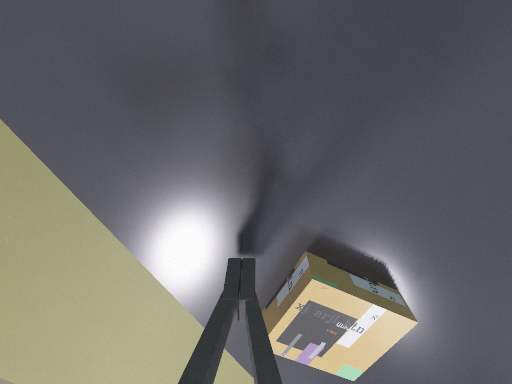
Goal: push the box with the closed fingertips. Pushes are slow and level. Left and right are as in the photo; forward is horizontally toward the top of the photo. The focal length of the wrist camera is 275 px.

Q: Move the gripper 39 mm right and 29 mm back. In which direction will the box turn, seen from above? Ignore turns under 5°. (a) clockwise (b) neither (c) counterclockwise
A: b
